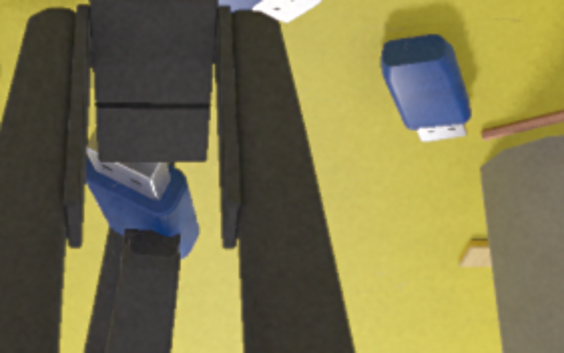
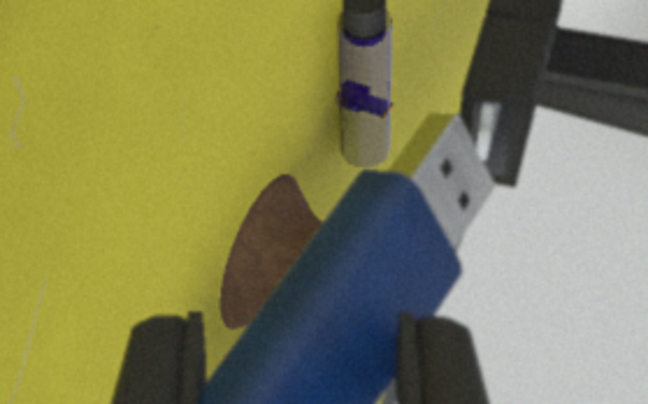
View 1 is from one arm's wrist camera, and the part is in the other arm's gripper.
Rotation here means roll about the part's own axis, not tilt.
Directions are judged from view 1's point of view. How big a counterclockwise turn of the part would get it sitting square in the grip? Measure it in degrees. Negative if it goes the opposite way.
33

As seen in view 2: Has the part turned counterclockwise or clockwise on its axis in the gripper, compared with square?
Counterclockwise

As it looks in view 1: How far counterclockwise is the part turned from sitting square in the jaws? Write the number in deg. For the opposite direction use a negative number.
-33

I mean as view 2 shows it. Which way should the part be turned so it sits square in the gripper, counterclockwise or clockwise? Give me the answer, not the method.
Clockwise
